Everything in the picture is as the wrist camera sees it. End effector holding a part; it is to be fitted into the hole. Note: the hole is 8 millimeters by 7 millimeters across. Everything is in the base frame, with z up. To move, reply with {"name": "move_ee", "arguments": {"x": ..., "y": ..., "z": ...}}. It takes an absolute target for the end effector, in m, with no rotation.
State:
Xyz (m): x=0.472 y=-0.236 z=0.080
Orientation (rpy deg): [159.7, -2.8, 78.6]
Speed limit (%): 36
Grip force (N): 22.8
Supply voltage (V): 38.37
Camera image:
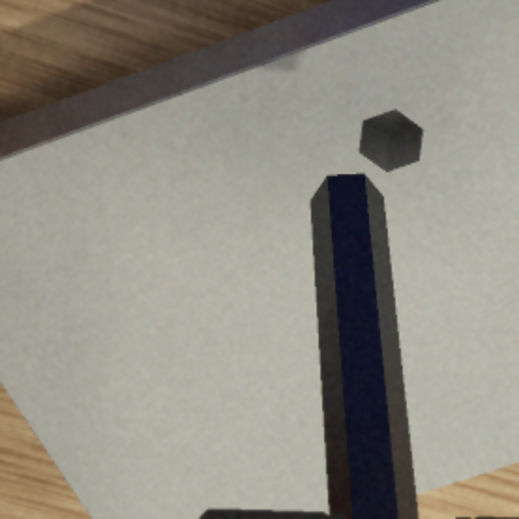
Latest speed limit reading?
36%

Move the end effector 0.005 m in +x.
{"name": "move_ee", "arguments": {"x": 0.477, "y": -0.236, "z": 0.080}}
